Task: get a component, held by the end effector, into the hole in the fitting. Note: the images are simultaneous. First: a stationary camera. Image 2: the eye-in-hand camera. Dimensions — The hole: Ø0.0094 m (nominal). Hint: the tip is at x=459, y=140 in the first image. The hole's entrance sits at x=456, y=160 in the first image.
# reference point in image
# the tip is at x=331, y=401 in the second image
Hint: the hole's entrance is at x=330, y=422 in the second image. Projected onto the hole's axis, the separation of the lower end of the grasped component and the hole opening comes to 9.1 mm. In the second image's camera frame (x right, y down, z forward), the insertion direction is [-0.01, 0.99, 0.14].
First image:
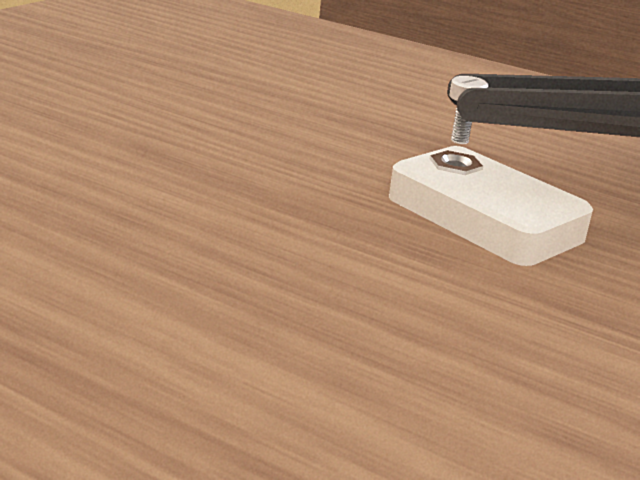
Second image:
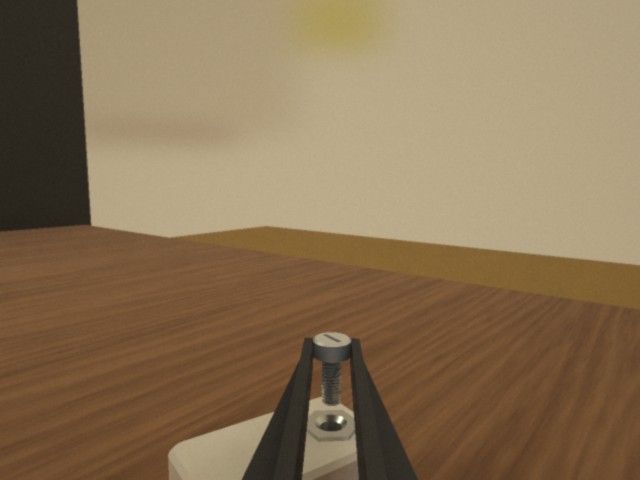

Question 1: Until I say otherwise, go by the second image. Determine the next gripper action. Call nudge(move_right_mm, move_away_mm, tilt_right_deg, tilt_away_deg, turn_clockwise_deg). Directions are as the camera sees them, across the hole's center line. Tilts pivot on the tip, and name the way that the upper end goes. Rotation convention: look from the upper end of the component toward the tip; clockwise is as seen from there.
nudge(0.0, 0.0, 0, 0, 0)
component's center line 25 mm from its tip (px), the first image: x=469, y=85
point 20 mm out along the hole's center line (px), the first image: x=464, y=117
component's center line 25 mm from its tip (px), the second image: x=331, y=342
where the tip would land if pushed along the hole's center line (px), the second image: x=330, y=422
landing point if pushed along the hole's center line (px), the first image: x=456, y=160

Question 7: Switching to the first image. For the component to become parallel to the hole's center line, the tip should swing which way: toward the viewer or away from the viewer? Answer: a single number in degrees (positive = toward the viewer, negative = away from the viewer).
0
